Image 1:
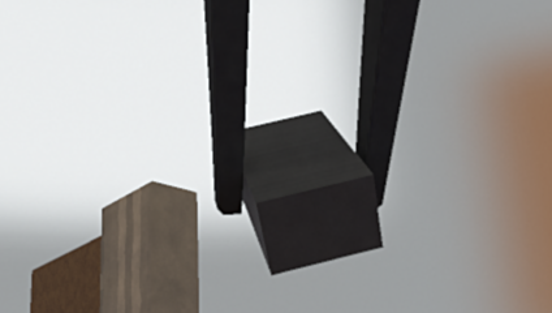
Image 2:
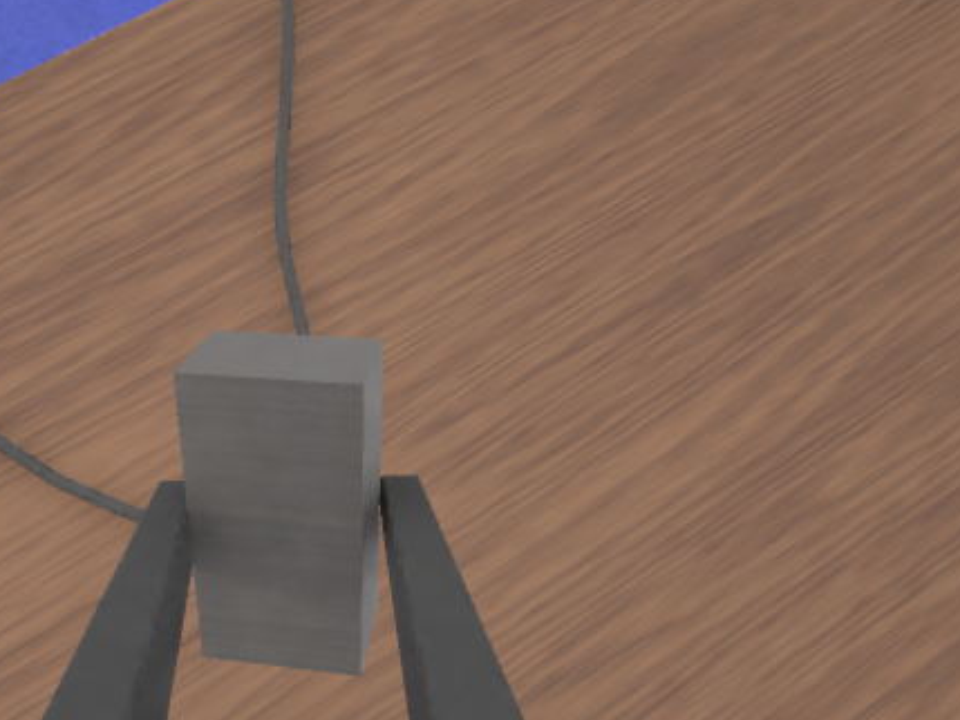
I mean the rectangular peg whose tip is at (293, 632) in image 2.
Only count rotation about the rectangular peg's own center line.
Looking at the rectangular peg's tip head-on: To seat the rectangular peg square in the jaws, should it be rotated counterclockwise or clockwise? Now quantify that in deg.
13 degrees clockwise
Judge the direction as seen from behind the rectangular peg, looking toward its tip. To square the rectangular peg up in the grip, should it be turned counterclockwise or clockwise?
counterclockwise
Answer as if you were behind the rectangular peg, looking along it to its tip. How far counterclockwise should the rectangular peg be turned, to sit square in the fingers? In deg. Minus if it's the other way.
13
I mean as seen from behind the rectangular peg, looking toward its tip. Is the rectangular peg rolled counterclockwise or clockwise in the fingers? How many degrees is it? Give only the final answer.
13 degrees clockwise
